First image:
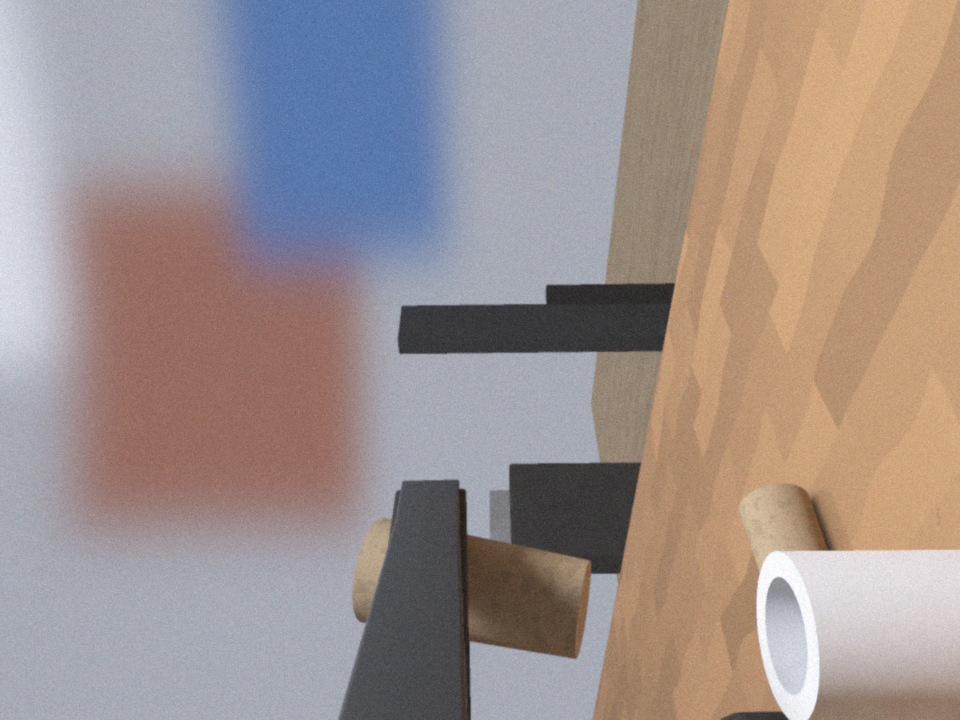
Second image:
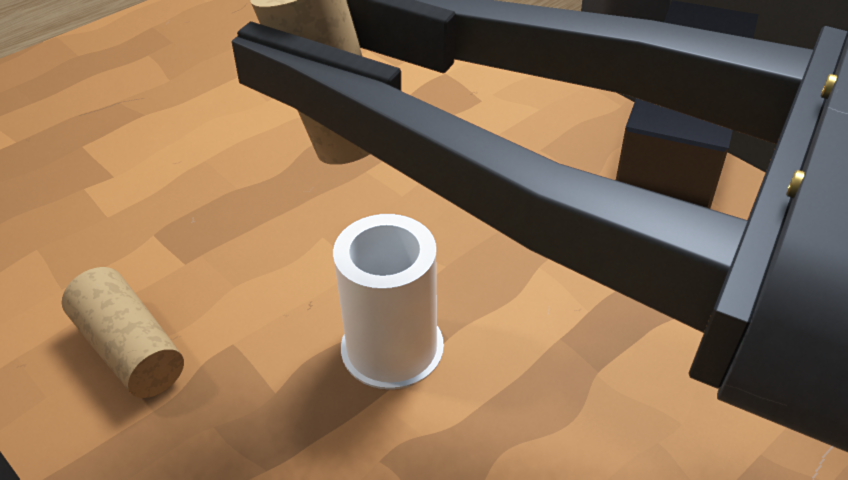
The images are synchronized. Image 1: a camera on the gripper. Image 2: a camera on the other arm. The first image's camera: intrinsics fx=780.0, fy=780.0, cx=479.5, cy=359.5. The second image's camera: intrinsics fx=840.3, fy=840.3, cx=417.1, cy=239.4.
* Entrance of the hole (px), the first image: [784, 634]
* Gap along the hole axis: 38 mm
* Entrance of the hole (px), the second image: [384, 249]
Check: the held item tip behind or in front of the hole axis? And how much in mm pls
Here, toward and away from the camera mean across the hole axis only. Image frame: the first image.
Behind, 6 mm
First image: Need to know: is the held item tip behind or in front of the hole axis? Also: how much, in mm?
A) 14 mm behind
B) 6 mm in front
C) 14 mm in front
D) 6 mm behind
D
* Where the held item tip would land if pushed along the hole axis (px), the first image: [770, 607]
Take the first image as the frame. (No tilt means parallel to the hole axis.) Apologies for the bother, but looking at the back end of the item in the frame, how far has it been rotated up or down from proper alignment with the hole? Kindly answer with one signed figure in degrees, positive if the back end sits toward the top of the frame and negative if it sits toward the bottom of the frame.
+11.0°
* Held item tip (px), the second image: [351, 144]
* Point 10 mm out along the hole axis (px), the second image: [382, 225]
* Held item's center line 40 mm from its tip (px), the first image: [398, 574]
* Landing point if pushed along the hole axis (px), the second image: [361, 241]
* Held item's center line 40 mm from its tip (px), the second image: [301, 8]
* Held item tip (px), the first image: [583, 609]
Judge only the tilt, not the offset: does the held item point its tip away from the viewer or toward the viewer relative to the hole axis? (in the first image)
Toward
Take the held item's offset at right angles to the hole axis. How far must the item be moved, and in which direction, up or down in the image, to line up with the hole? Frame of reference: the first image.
5 mm down
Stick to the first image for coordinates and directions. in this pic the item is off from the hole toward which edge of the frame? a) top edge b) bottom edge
a
